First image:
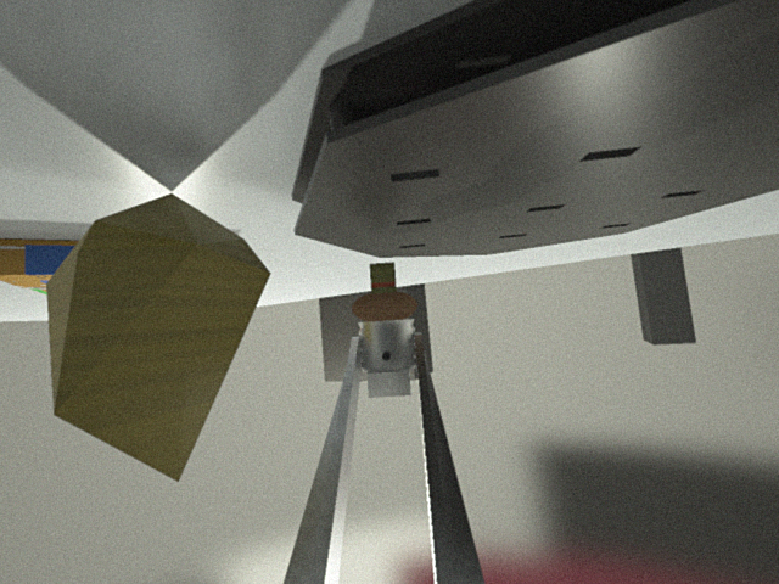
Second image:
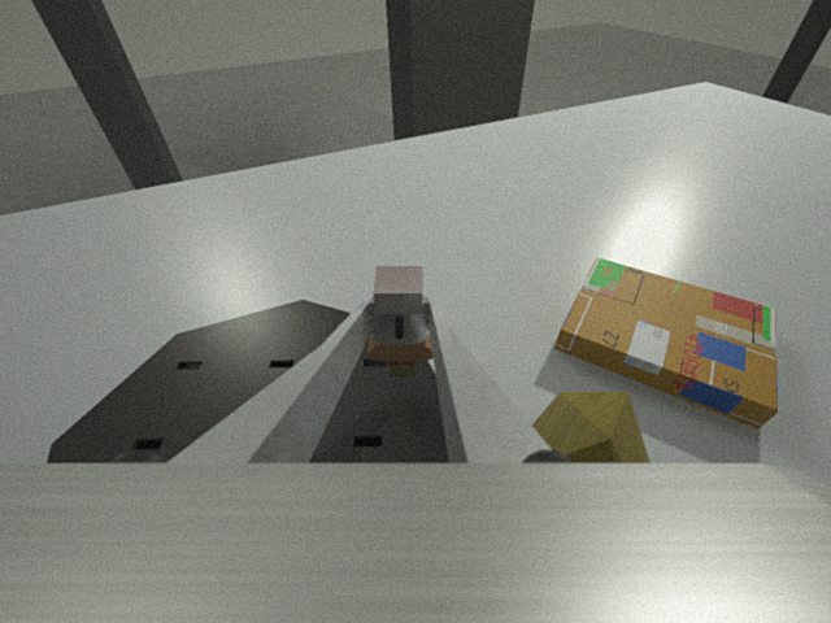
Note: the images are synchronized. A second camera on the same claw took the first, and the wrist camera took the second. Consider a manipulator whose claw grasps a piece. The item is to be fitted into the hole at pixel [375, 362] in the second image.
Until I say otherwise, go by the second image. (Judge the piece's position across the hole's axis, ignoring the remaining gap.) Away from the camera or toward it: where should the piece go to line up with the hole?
Away from it
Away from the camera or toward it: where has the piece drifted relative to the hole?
Toward it
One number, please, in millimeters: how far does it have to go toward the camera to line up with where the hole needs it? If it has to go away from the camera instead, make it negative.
-16.1 mm
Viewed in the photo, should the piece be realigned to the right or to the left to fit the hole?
Left
